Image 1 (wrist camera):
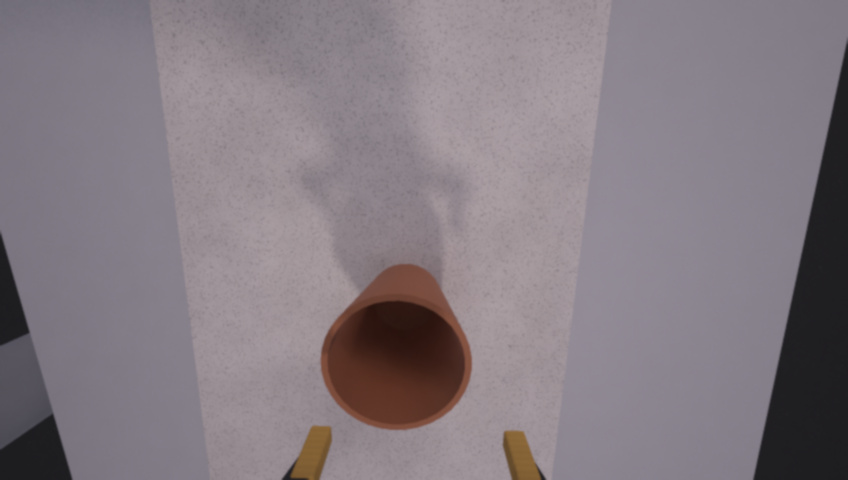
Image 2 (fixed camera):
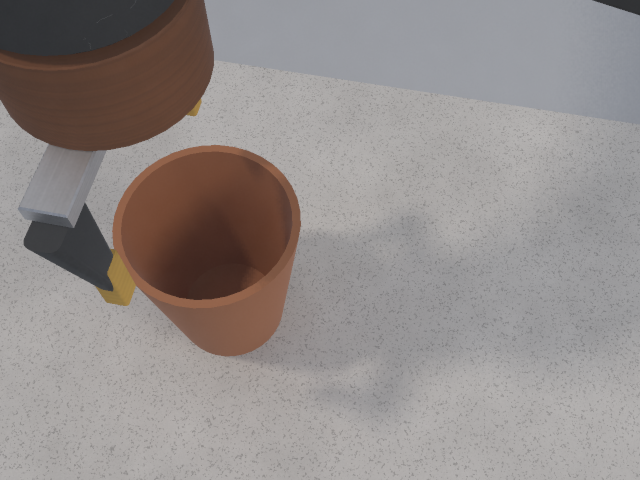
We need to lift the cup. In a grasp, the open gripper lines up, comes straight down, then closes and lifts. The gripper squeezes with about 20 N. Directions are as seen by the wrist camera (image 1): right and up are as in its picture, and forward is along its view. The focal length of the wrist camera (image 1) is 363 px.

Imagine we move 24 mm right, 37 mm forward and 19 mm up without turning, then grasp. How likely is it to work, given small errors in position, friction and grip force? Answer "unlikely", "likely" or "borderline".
borderline

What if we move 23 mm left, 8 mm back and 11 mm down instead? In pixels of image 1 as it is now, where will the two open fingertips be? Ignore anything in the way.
[269, 473] and [449, 478]

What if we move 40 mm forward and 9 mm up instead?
[351, 375] and [486, 378]

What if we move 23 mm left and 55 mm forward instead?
[316, 381] and [440, 384]
